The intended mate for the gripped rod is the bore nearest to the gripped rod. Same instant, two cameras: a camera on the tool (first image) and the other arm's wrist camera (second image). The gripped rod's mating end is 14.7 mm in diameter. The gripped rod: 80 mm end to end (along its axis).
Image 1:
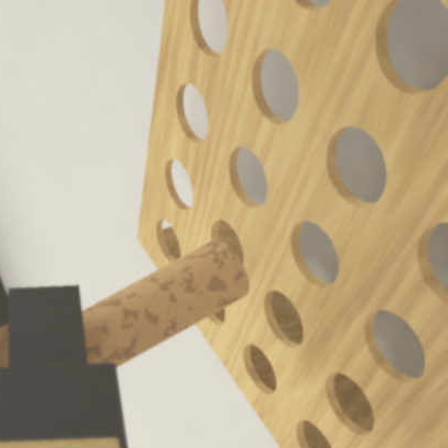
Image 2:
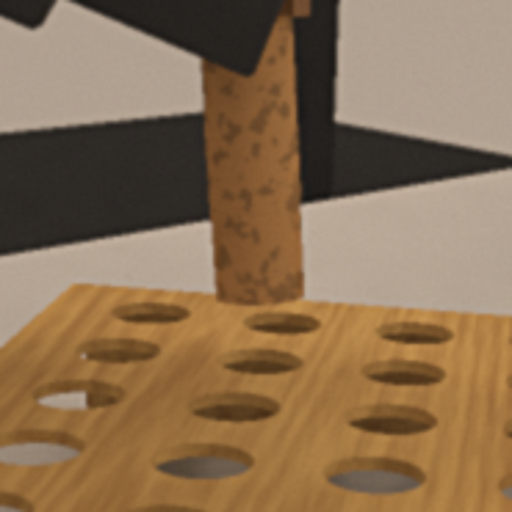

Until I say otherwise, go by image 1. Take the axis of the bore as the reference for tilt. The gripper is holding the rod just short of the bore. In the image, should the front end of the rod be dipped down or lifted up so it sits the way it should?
down
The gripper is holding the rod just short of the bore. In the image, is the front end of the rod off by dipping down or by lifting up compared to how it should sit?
up
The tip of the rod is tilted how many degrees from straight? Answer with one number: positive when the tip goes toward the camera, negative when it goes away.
+2°
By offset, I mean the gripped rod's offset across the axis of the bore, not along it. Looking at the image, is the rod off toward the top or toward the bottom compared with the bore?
It's off toward the top of the image.
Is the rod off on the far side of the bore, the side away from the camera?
Yes
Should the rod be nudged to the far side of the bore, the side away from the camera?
No
